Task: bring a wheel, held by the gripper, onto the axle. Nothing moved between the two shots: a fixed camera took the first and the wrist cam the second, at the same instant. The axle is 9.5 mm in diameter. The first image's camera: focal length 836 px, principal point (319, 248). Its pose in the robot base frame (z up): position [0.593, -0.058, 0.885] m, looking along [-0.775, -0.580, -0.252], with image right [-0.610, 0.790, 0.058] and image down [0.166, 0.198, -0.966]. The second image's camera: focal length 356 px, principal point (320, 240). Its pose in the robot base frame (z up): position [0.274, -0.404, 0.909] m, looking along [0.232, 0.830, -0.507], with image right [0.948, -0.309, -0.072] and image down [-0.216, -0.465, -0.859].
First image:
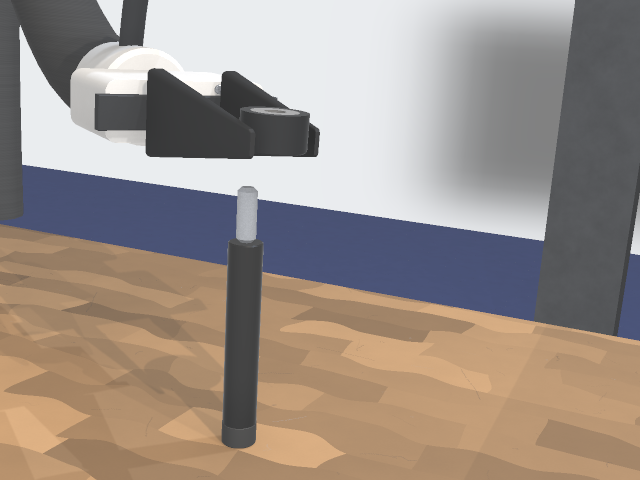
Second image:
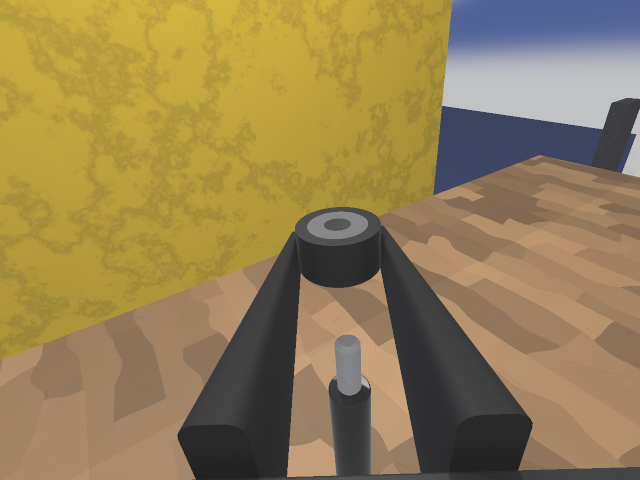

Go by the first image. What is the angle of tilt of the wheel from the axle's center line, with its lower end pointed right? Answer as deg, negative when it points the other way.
-1
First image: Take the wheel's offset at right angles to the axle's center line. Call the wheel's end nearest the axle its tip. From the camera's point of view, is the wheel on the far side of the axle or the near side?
The near side
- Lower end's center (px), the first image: (272, 150)
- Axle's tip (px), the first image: (247, 187)
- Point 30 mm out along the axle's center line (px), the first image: (250, 122)
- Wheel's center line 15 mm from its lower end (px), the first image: (274, 116)
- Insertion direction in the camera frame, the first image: [-0.06, 0.97, 0.25]
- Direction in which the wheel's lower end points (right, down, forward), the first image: [-0.08, 0.96, 0.27]
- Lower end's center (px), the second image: (340, 265)
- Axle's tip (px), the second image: (347, 340)
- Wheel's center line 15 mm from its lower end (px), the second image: (337, 230)
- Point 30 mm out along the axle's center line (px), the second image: (344, 273)
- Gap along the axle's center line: 20 mm
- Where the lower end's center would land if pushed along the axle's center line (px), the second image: (342, 305)
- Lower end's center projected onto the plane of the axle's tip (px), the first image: (270, 194)
